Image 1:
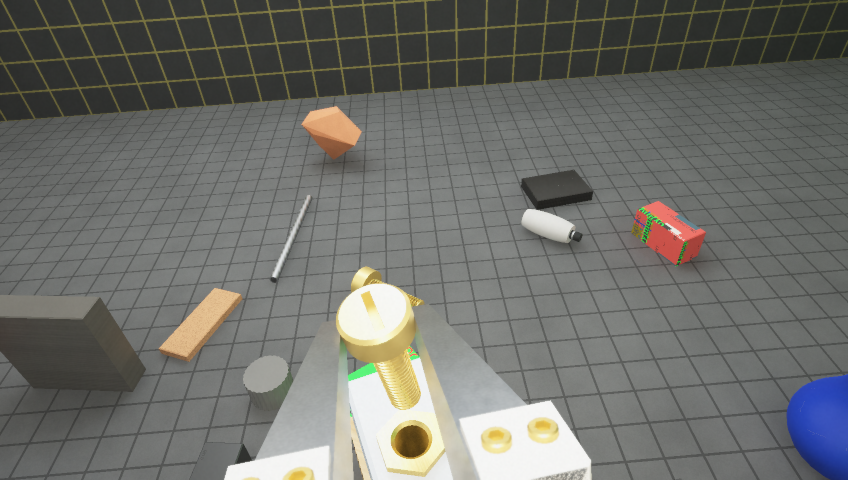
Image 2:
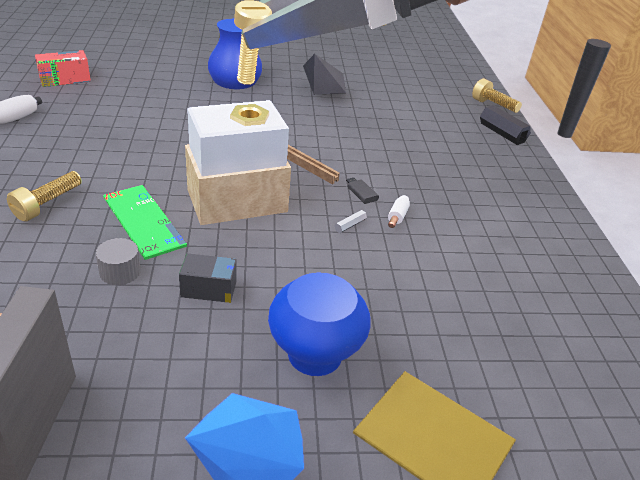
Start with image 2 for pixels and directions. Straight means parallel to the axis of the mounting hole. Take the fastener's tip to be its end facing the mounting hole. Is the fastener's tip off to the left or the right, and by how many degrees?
The left, 5°
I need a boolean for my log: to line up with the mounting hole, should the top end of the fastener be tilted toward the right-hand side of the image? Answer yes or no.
no
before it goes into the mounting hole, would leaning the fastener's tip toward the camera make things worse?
no
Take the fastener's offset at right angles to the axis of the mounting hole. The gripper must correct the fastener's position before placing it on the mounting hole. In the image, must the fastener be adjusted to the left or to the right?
To the right
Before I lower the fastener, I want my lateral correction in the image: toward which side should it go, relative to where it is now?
The right.
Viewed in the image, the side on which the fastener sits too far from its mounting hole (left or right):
Left
